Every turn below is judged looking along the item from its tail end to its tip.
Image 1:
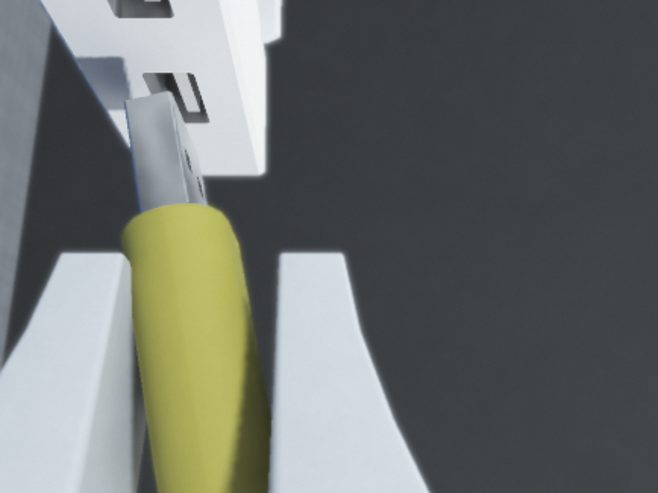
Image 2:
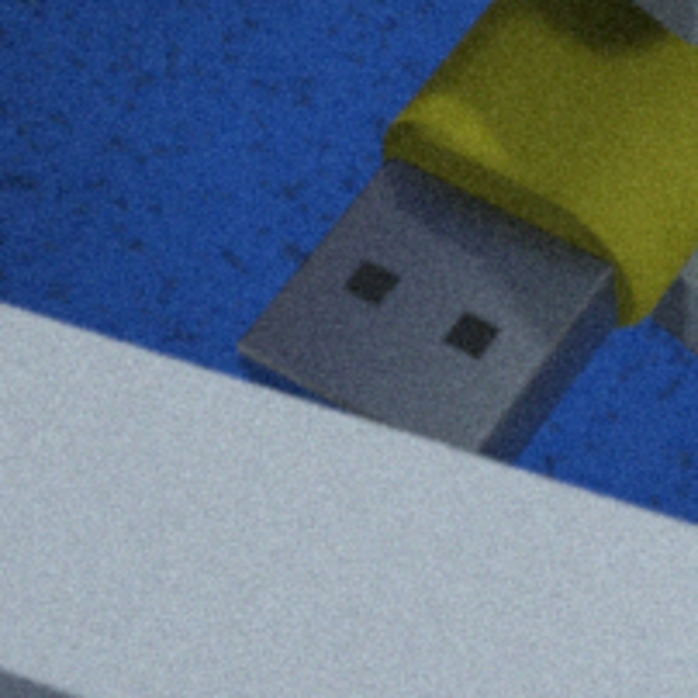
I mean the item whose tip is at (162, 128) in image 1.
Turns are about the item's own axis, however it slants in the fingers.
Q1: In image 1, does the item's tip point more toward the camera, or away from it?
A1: Away

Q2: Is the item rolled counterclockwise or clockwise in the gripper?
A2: Counterclockwise
